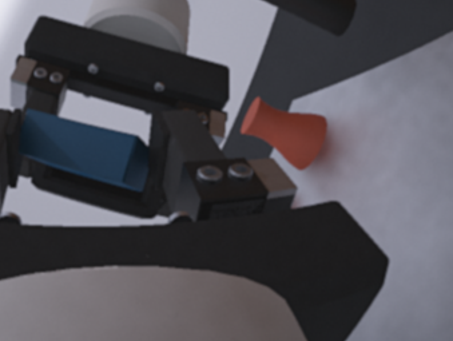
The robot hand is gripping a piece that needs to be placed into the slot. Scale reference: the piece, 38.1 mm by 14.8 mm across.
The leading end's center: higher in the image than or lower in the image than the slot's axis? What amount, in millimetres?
Higher, 2 mm
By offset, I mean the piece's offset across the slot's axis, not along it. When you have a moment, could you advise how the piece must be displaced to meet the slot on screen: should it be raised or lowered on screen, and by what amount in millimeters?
Lowered, 2 mm
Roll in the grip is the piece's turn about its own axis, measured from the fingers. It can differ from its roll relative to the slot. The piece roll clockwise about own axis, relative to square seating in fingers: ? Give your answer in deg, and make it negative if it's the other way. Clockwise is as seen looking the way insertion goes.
18
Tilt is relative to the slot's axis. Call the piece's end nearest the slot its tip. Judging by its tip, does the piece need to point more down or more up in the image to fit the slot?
up
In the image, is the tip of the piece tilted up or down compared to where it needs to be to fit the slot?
down
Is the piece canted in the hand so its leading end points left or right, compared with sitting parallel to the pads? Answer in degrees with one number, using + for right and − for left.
21
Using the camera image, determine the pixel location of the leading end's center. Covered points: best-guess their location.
(99, 159)
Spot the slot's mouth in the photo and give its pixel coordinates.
(102, 169)
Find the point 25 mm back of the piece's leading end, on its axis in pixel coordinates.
(75, 146)
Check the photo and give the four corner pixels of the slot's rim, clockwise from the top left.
(61, 136), (155, 163), (145, 202), (48, 174)
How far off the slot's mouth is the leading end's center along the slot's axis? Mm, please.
Can't tell exactly when looking along the axis: probably 1 to 18 mm. A look from the side would help.
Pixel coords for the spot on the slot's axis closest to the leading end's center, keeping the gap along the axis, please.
(105, 165)
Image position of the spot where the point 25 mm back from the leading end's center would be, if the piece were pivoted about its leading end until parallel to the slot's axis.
(105, 148)
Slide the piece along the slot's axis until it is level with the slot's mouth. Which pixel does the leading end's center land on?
(96, 164)
